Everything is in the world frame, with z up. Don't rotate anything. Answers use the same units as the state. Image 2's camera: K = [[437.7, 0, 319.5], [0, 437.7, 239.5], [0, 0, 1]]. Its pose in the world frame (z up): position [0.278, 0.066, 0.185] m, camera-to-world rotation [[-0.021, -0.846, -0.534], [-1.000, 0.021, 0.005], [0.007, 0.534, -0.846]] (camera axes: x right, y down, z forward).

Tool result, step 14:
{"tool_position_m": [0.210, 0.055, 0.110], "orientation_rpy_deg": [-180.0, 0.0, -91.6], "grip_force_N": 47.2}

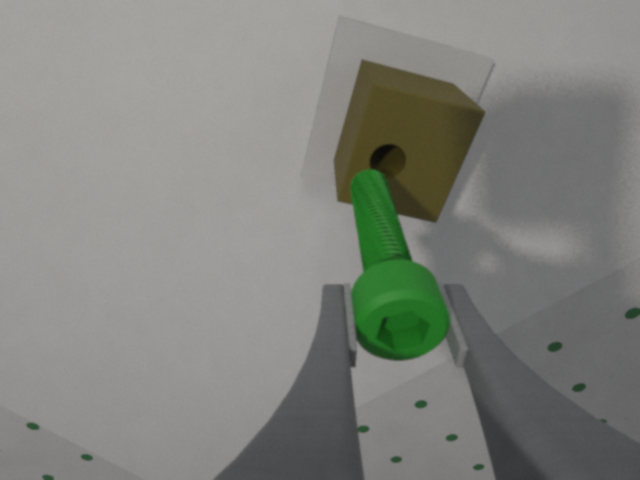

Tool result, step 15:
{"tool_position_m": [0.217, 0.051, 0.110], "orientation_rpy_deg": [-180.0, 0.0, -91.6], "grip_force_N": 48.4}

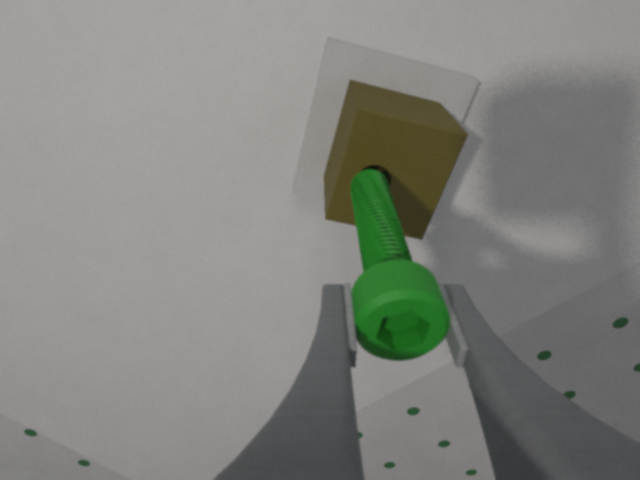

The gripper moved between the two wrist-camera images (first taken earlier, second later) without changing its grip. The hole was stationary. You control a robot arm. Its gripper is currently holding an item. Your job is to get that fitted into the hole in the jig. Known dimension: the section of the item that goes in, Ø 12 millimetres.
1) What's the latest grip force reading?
48.4 N
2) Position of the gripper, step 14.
[0.210, 0.055, 0.110]
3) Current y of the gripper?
0.051
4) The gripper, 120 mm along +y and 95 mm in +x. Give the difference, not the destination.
[0.095, 0.120, 0.000]
